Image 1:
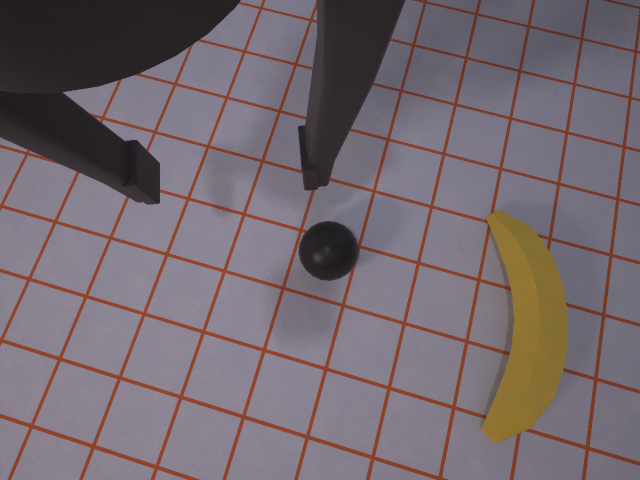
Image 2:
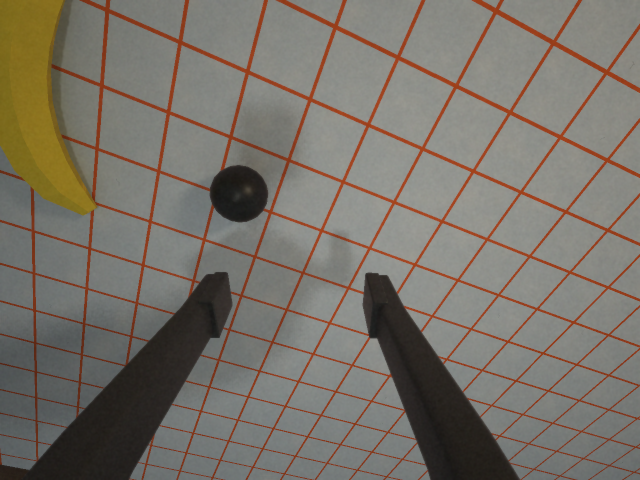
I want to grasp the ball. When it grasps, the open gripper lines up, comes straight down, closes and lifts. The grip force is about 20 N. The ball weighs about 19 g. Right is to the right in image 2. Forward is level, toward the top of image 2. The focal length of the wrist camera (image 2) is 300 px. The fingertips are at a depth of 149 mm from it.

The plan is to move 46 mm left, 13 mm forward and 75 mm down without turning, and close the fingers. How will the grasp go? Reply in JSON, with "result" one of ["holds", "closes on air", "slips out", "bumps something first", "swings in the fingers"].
{"result": "holds"}

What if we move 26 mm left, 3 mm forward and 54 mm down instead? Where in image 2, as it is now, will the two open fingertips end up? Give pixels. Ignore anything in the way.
(211, 237) and (312, 238)

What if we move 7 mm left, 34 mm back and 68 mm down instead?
(250, 273) and (338, 273)

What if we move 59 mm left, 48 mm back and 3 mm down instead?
(139, 356) and (255, 356)

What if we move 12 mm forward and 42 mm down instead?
(246, 231) and (355, 232)
